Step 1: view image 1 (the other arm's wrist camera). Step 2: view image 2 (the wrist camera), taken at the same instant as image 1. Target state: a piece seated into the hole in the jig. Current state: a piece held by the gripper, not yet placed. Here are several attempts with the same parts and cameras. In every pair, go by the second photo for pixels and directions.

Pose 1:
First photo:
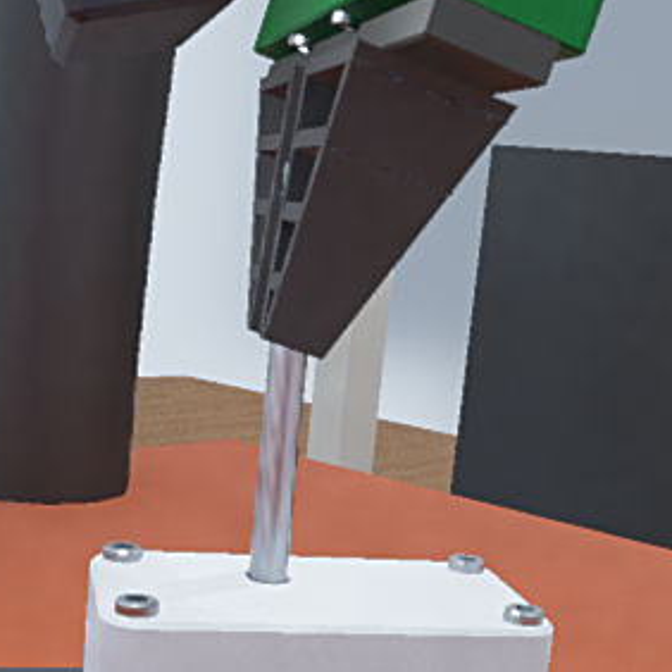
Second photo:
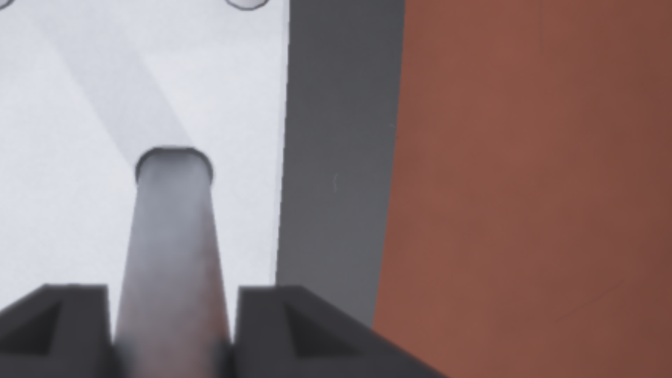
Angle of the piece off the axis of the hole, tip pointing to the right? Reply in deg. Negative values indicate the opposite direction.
0
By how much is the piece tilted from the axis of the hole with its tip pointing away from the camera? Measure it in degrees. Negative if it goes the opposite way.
0
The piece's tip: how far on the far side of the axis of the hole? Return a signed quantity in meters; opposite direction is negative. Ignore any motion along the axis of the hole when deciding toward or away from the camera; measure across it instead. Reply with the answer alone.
0.000
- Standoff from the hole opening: 0.000 m

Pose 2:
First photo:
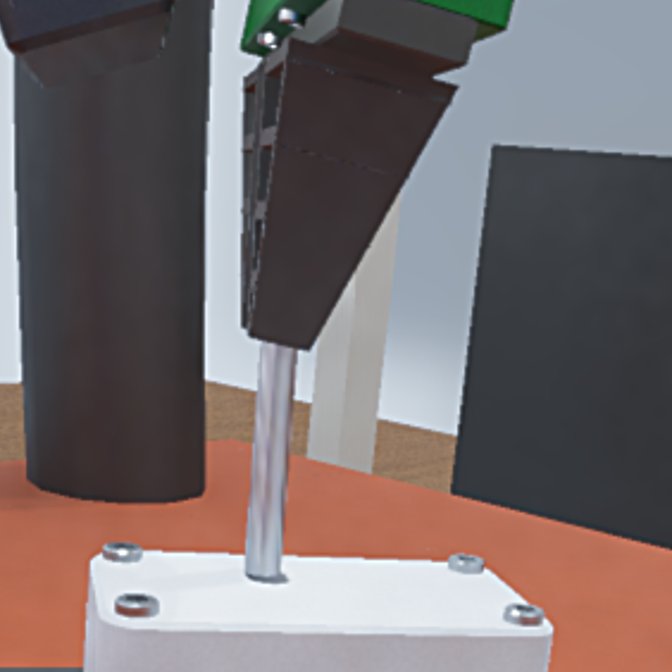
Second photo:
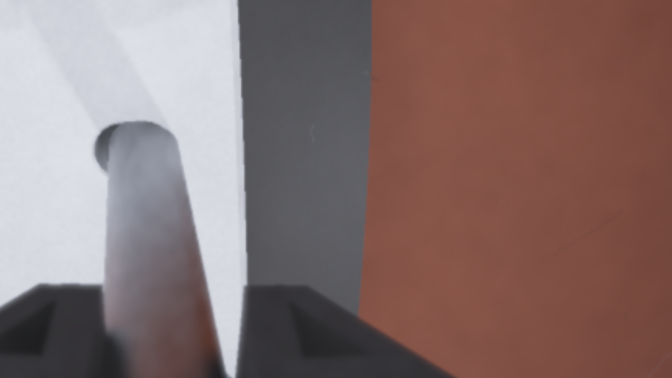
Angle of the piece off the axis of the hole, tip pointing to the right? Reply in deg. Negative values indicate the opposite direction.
-4
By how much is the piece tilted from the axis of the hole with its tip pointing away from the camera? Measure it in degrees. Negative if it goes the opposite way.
1
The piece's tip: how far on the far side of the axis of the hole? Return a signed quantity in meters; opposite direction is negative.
-0.001
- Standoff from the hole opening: 0.000 m

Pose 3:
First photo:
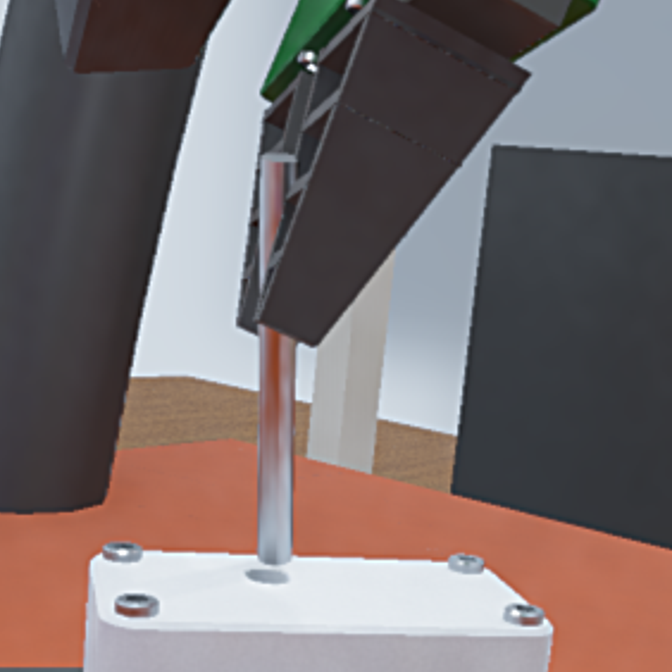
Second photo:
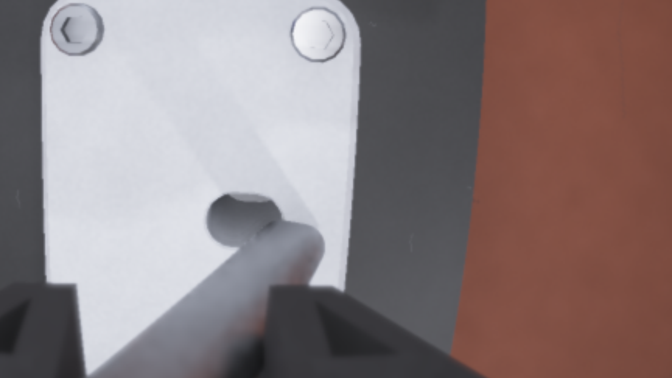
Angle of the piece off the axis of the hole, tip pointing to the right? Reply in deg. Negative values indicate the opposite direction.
10
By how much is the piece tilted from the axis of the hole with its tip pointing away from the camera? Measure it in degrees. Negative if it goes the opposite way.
6
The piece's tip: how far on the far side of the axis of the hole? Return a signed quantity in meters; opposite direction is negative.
0.002
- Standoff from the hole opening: 0.002 m

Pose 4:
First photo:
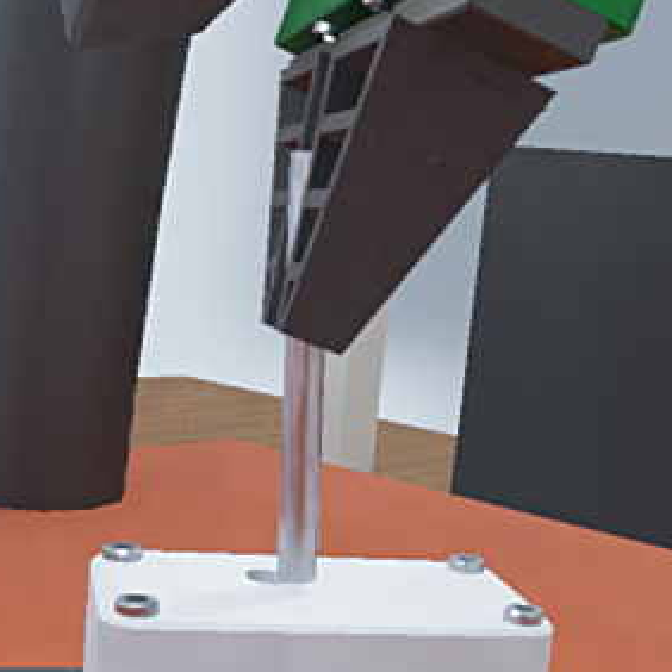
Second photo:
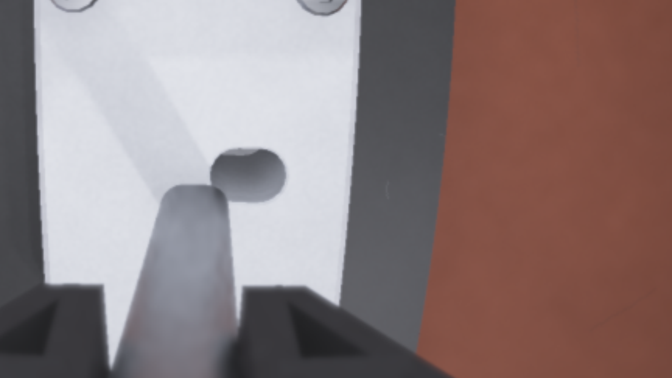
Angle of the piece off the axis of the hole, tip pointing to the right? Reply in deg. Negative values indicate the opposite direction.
1
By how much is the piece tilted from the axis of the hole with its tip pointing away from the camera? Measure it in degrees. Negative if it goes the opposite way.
4
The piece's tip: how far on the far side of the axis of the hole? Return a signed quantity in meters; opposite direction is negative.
0.002
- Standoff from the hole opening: 0.002 m

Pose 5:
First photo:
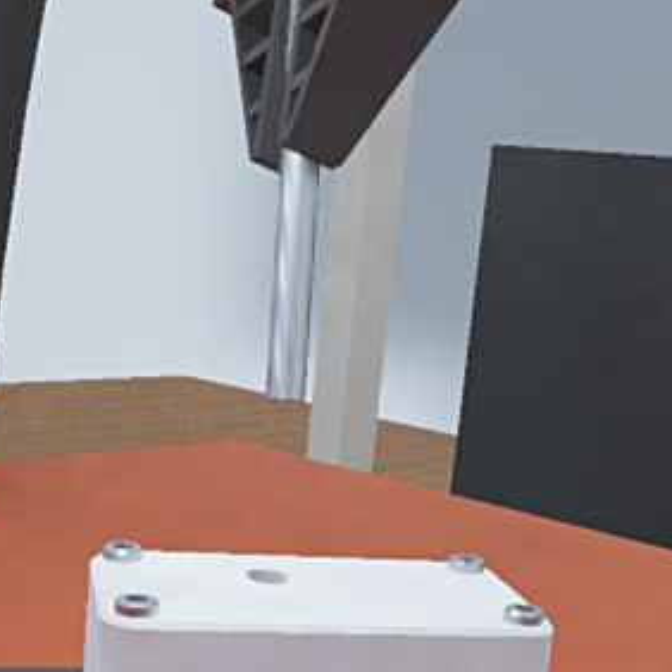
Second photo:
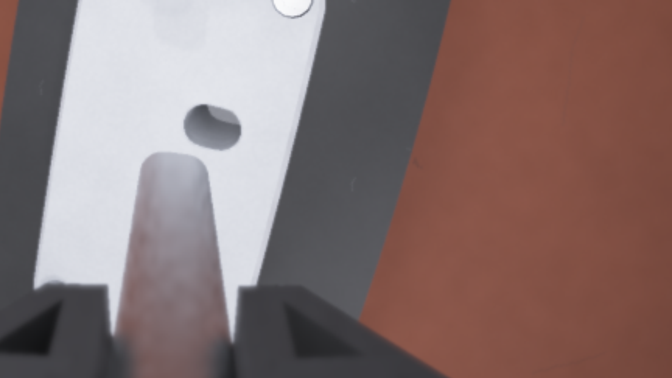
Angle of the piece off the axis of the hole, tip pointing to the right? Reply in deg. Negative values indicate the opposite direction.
-12
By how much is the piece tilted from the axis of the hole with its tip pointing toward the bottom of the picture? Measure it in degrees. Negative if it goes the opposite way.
-3
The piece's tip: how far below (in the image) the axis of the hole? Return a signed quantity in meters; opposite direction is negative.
0.000
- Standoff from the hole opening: 0.031 m
